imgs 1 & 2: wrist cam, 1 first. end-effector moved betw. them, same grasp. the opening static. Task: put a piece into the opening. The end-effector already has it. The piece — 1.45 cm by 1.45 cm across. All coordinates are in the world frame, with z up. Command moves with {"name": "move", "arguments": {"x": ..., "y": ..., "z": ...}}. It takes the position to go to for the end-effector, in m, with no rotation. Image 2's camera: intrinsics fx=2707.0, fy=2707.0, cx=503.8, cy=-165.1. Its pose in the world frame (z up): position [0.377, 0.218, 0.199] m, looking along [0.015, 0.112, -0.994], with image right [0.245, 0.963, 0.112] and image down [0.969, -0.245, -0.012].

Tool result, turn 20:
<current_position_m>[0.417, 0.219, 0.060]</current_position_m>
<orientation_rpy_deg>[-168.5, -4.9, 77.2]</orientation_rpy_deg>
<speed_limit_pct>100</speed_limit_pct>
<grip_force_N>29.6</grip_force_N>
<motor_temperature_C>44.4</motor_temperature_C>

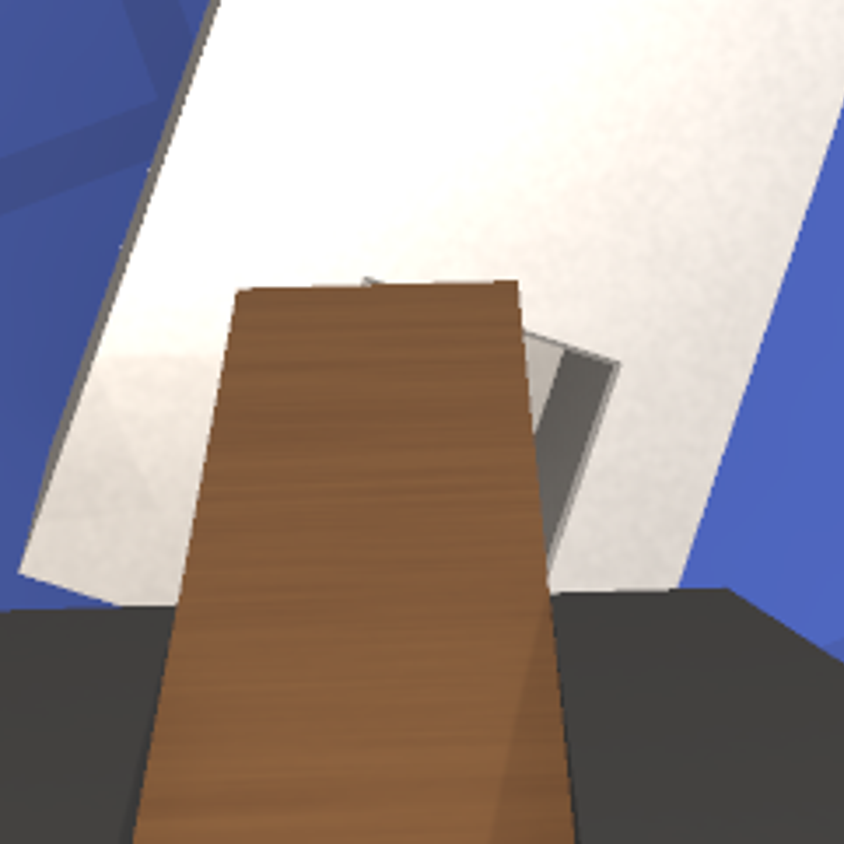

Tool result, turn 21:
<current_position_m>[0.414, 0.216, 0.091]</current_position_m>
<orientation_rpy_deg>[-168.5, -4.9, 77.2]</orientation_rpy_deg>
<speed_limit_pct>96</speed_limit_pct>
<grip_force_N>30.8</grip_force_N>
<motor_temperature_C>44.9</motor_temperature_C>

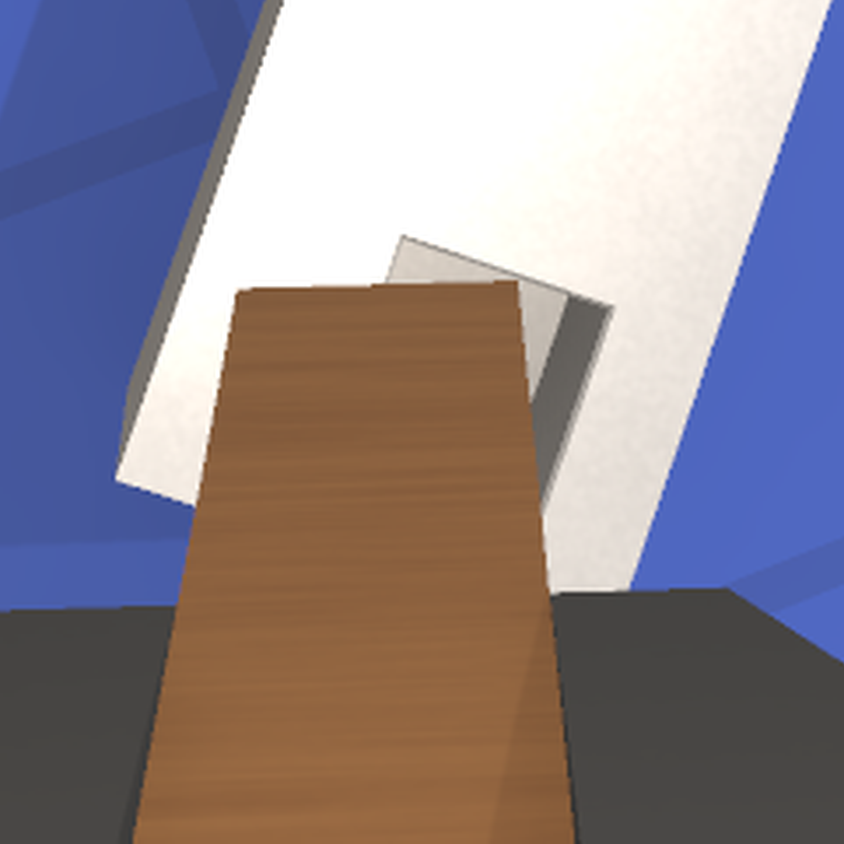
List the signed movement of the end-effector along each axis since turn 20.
[-0.003, -0.003, 0.031]

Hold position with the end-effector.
{"name": "move", "arguments": {"x": 0.414, "y": 0.216, "z": 0.091}}

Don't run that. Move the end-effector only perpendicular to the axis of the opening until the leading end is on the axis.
{"name": "move", "arguments": {"x": 0.422, "y": 0.223, "z": 0.091}}

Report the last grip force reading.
30.8 N
